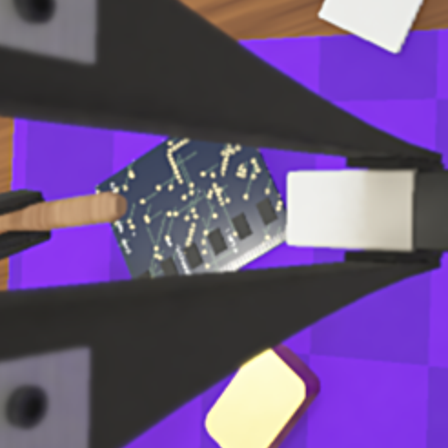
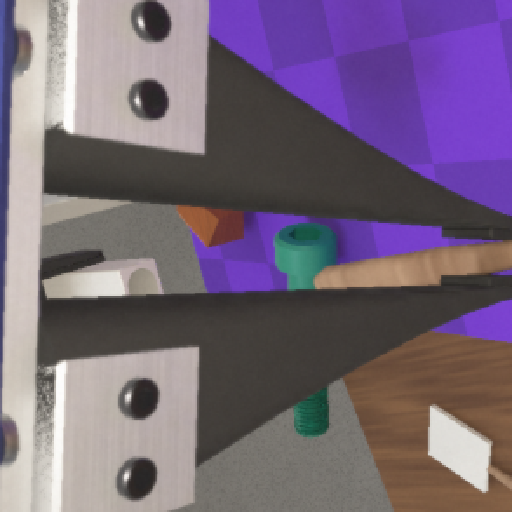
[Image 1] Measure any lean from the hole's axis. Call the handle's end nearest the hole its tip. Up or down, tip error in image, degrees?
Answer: Up 5°
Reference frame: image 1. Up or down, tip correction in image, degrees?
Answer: Down 5°
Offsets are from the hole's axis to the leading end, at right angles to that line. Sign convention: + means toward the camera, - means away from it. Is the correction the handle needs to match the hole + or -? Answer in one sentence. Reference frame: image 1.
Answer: The correction is -.
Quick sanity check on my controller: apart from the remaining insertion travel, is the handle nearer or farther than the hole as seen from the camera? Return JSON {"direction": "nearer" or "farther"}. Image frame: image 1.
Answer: {"direction": "nearer"}
